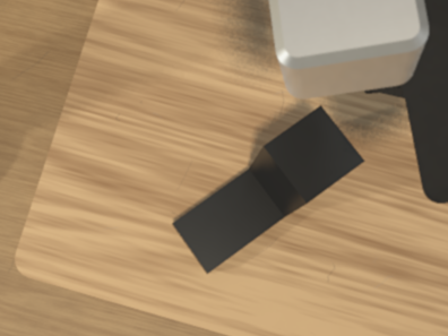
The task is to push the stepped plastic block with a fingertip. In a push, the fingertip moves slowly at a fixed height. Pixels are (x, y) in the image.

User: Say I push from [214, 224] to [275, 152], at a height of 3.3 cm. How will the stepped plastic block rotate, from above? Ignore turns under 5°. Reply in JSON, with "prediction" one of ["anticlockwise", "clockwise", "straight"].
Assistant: {"prediction": "clockwise"}
